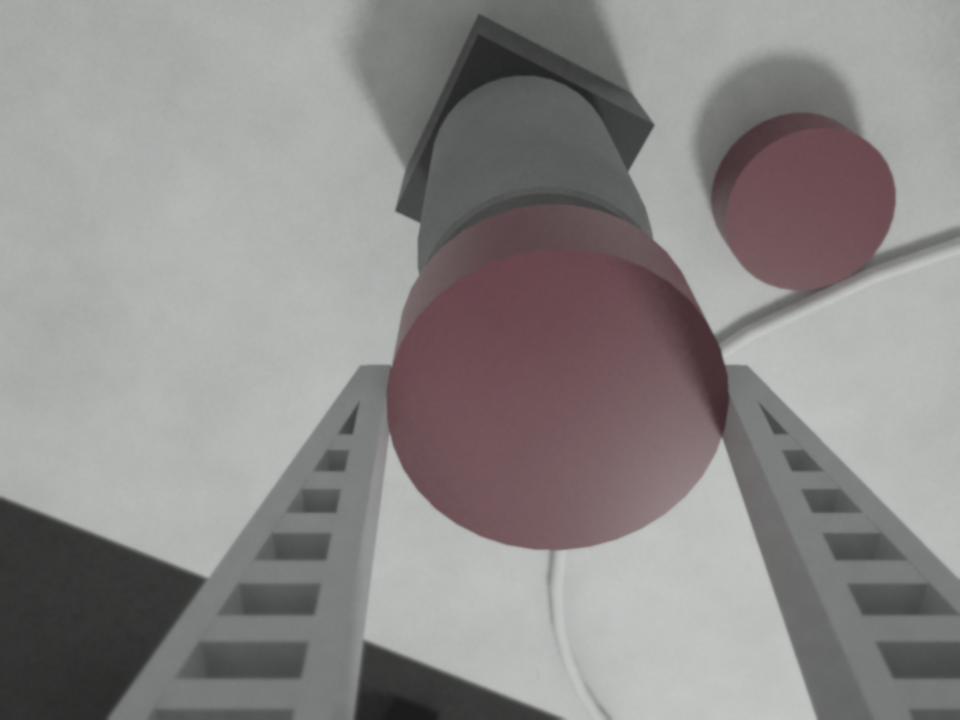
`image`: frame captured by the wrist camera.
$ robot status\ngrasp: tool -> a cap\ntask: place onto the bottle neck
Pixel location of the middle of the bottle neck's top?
[542, 310]
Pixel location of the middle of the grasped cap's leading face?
[548, 349]
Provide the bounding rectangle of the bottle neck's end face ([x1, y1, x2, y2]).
[422, 193, 663, 415]
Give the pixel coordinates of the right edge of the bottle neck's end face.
[663, 292]
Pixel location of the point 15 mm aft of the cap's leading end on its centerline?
[554, 393]
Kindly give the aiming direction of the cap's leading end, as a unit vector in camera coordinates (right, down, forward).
[0.00, -0.43, 0.90]
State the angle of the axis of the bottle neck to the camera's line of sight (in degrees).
24
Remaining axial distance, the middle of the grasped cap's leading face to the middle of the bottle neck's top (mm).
16 mm
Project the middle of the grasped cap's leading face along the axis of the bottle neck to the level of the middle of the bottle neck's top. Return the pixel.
[542, 310]
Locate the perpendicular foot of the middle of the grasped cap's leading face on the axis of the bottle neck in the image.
[548, 349]
